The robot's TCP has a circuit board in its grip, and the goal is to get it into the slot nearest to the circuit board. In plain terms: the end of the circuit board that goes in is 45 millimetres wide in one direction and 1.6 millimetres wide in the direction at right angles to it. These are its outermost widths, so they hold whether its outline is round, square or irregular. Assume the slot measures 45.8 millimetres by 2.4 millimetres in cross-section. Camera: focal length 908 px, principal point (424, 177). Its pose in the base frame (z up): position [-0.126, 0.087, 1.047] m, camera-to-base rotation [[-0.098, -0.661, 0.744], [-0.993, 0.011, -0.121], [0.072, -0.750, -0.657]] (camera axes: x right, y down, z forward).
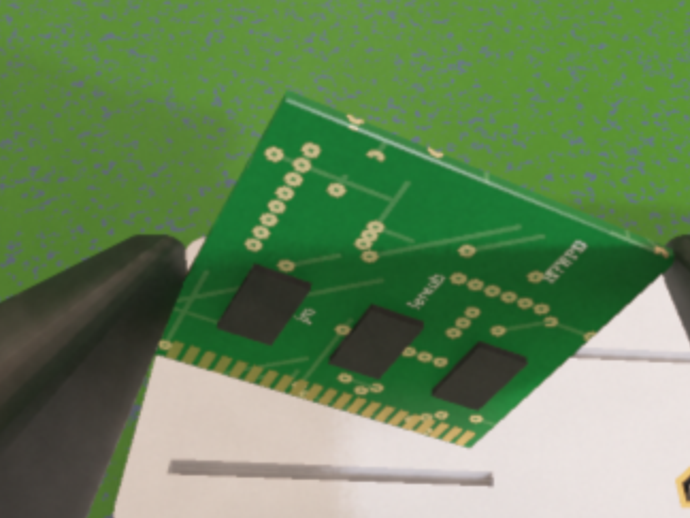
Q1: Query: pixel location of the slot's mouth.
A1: (332, 472)
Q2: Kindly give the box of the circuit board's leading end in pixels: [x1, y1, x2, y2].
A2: [147, 342, 467, 449]
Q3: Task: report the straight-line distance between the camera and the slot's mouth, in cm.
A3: 13.5 cm
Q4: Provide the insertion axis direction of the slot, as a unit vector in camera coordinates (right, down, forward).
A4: [-0.07, 0.75, 0.66]
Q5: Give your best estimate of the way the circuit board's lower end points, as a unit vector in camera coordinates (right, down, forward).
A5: [-0.48, 0.64, 0.60]
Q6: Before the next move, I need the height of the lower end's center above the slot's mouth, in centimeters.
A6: 1.76 cm
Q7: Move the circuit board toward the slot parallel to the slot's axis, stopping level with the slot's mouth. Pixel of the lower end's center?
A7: (318, 472)
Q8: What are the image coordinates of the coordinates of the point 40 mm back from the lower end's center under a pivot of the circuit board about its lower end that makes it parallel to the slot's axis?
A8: (315, 161)
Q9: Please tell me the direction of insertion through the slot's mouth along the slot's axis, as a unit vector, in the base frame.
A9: [0.00, 0.00, -1.00]
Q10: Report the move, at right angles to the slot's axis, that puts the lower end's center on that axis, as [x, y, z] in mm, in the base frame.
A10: [-0.1, -1.9, 0.0]
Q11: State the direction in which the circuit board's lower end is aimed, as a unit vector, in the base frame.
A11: [0.07, 0.41, -0.91]
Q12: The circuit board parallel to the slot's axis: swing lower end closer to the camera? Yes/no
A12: yes
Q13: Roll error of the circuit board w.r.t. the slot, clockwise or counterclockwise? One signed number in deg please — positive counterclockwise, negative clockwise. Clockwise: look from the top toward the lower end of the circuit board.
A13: 0
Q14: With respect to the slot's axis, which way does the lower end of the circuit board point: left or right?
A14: left
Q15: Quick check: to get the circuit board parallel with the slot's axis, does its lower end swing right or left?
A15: right
